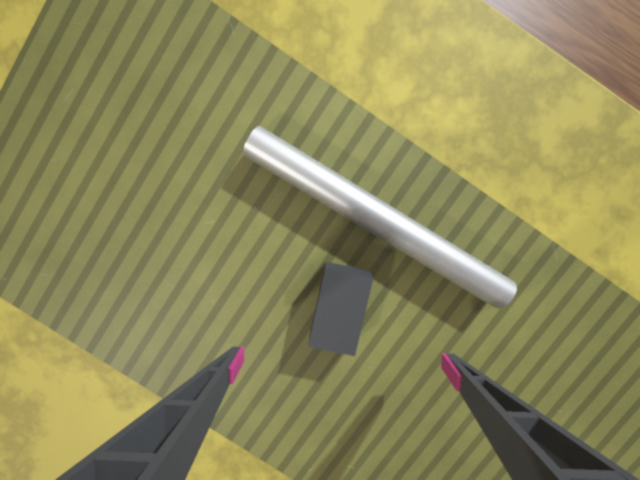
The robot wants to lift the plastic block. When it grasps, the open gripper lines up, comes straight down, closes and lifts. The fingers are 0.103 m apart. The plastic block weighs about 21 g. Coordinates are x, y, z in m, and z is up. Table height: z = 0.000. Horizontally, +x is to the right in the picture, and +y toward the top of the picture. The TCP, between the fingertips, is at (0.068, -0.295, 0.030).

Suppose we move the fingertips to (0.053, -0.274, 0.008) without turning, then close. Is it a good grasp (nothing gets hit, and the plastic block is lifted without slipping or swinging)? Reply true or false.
true

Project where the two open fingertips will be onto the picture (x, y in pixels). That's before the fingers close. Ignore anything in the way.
(228, 301) and (404, 306)

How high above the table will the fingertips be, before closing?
0.008 m
